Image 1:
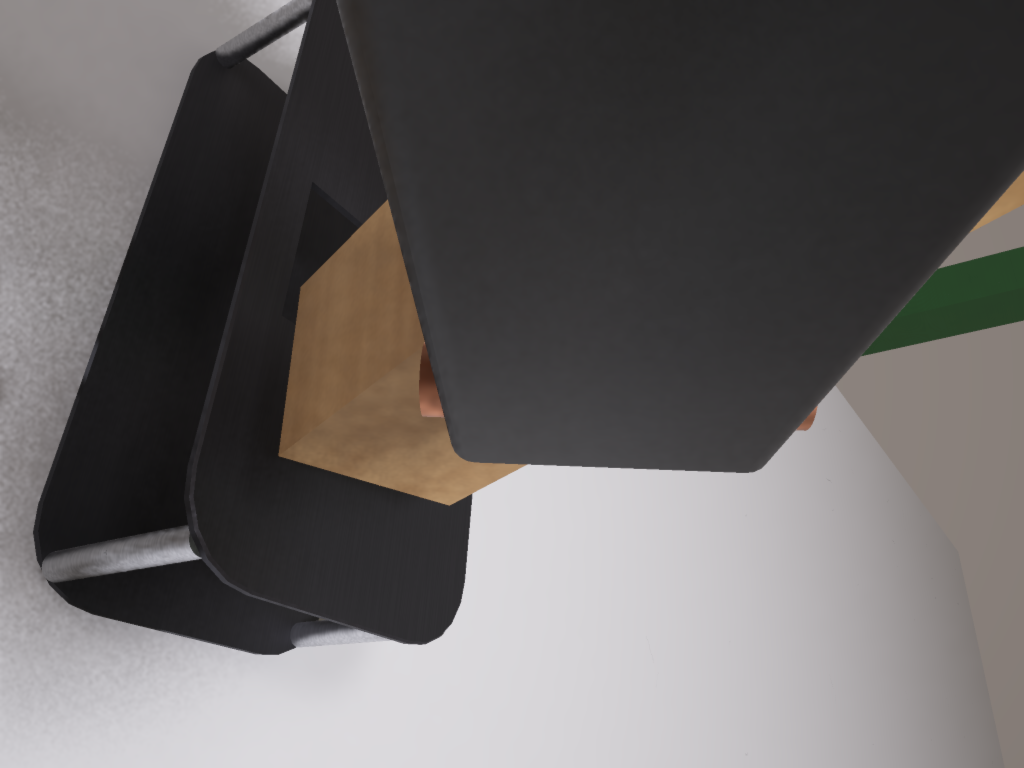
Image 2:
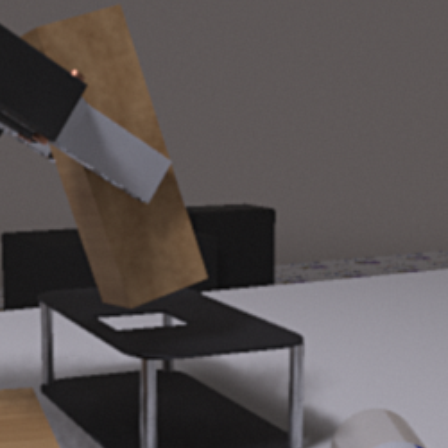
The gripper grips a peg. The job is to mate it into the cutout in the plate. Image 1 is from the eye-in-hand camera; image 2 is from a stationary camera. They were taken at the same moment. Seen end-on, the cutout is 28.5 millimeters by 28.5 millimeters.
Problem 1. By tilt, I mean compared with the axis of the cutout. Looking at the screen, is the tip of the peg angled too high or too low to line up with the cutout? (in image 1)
Too low

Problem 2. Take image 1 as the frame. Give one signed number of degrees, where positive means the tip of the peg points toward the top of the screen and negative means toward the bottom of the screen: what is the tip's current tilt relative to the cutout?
-15.0

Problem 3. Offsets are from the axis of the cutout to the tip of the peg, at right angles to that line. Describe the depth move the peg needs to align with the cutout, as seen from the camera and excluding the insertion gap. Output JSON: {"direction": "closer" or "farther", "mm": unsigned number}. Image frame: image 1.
{"direction": "farther", "mm": 23.4}

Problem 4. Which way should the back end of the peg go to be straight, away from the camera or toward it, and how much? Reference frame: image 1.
Away from the camera, 9.5 degrees.
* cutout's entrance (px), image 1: (354, 288)
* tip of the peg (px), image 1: (375, 396)
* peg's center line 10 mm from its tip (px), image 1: (413, 369)
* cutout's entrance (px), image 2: (141, 319)
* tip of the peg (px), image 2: (154, 290)
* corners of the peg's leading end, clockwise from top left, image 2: (103, 302), (175, 273), (207, 277), (131, 308)
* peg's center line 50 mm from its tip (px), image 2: (106, 146)
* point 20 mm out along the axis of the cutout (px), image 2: (141, 264)
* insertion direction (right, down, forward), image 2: [-0.01, 0.98, 0.19]
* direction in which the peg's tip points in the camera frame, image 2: [0.29, 0.93, 0.22]
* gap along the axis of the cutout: 15.7 mm
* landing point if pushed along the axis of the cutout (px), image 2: (154, 336)
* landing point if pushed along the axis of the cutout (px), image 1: (302, 417)

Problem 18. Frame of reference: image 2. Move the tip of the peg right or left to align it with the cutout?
left

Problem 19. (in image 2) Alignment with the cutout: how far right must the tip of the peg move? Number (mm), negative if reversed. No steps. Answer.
-4.4
